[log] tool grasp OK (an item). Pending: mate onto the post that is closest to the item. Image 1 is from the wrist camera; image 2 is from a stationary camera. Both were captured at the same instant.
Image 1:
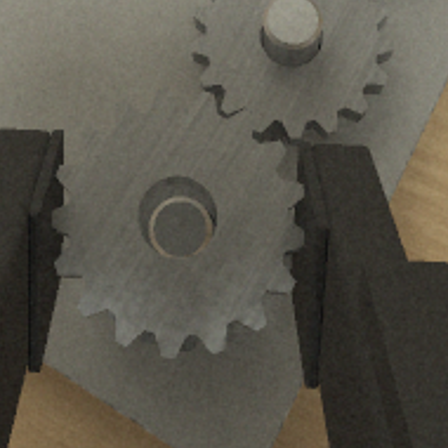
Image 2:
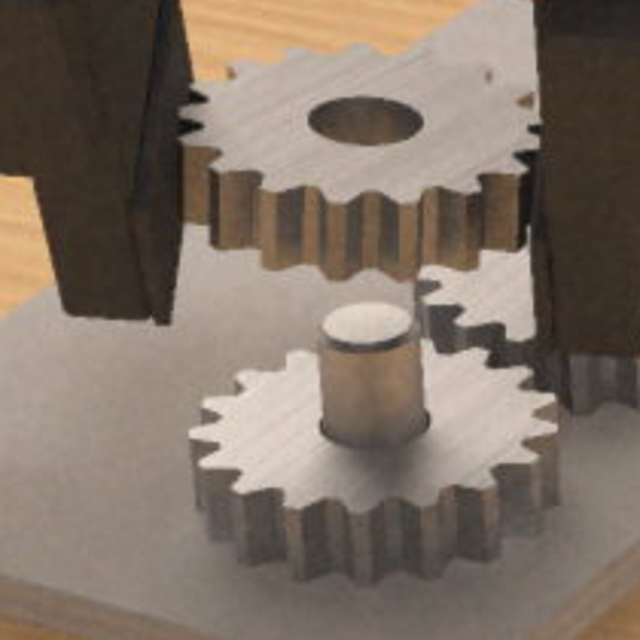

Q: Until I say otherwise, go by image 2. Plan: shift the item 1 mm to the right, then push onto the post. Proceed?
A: No. That move goes the wrong way. Tilt the item's tail end 5° to the left, pivoting on its lower end. Move the item 1 mm to the left. Then push it straight on.
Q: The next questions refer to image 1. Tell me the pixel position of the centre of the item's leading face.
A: [177, 222]
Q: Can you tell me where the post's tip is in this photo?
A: [180, 228]
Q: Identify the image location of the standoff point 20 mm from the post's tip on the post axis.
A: [167, 213]
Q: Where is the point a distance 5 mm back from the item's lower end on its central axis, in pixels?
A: [177, 218]
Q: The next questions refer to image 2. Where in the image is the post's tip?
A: [367, 322]
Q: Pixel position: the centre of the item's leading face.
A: [364, 198]
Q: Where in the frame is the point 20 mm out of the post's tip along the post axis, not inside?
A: [351, 114]
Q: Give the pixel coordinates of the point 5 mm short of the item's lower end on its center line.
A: [365, 146]
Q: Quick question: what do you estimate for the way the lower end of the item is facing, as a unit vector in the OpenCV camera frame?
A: [-0.10, 0.87, 0.49]
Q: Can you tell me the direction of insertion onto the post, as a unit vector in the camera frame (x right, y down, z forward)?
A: [-0.02, 0.87, 0.50]
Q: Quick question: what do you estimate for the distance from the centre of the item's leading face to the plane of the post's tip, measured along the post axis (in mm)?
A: 12
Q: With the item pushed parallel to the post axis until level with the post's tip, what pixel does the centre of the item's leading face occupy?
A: [373, 324]
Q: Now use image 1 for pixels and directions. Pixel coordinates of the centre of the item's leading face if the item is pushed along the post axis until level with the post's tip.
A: [184, 231]
